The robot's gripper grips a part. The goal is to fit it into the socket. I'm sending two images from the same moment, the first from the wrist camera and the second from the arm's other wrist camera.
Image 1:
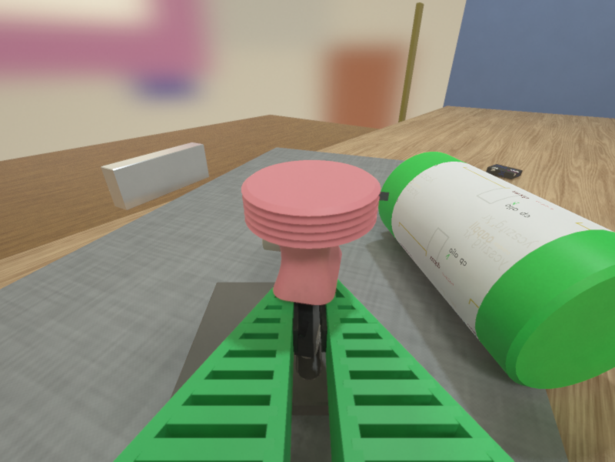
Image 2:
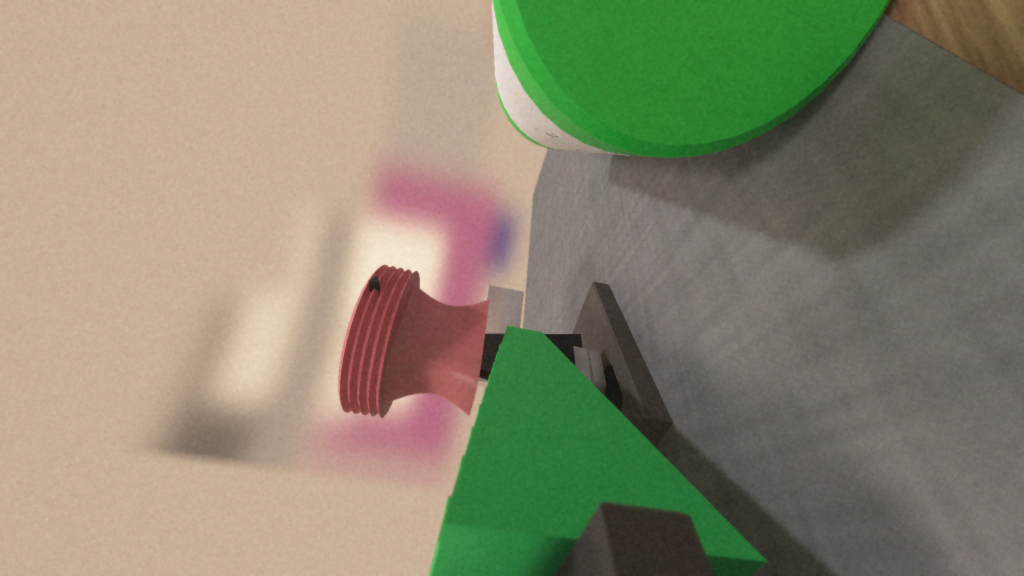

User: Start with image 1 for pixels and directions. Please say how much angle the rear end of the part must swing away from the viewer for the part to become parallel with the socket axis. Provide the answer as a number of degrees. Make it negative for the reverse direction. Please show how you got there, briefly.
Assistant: If it were straight, the part would be seen about 39° from end-on
It's seen about 39° from end-on
Its rear end leans 39 - 39 = 0°
Answer: 0

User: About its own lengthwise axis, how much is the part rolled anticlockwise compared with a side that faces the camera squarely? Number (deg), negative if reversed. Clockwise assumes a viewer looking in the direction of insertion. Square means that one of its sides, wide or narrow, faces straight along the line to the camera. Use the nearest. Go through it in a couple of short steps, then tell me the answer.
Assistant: Across its tip, its midline runs from [301, 339] to [318, 342]
Square to the camera, that would run from [300, 341] to [318, 341]
So it's rolled about 11° clockwise
Answer: -11

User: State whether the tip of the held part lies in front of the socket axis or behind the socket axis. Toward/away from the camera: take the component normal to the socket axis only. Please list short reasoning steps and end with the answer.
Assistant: Image 1: tip at [309, 341], socket at [308, 356]
Image 2: tip at [598, 374], socket at [609, 390]
Let g be the gap along the axis, d the offset away from image 1's camera, and s the offset to the right in image 1
s ≈ 0.3 mm
In image 1 it looks 6.0 mm out along the axis: 0.6 g + 0.8 d = 6.0
In image 2 it looks 3.8 mm out along the axis: 0.92 g + 0.29 d - 0.28 s = 3.8
Solving: g = 2.4 mm, d = 5.7 mm
Answer: Behind

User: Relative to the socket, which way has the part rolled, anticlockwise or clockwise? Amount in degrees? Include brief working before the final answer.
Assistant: Across its tip, its midline runs from [301, 339] to [318, 342]
Matched to the socket, that would run from [300, 341] to [318, 341]
So it's rolled about 12° clockwise
Answer: 12° clockwise

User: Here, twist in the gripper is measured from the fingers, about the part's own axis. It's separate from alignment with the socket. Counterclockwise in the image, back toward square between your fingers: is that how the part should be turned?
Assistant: Yes

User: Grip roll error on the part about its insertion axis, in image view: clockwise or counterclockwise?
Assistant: clockwise
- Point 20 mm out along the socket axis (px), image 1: [309, 321]
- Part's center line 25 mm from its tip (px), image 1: [310, 295]
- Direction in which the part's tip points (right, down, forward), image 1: [0.00, 0.86, 0.51]
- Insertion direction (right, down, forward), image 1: [0.00, 0.86, 0.51]
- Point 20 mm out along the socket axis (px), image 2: [544, 379]
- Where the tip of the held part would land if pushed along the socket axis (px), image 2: [606, 375]
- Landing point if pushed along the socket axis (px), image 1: [309, 345]

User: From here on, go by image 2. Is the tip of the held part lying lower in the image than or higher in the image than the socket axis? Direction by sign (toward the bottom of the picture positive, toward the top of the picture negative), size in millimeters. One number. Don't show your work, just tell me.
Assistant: -4.1

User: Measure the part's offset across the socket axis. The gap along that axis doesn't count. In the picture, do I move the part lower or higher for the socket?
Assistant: Move it lower in the picture.
